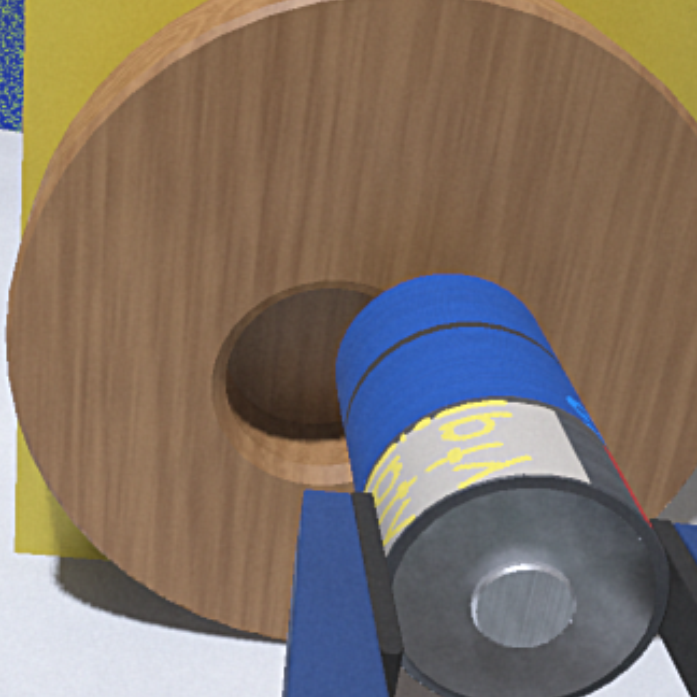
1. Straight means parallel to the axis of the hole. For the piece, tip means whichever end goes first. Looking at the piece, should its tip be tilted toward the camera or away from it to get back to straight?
toward

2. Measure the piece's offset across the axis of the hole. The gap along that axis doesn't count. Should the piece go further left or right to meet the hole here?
left

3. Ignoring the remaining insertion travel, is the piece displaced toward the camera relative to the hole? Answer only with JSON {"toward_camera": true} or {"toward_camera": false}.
{"toward_camera": true}

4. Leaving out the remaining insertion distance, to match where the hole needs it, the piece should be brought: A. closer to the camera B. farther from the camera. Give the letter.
B

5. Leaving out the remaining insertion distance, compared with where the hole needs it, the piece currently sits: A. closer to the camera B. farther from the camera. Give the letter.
A
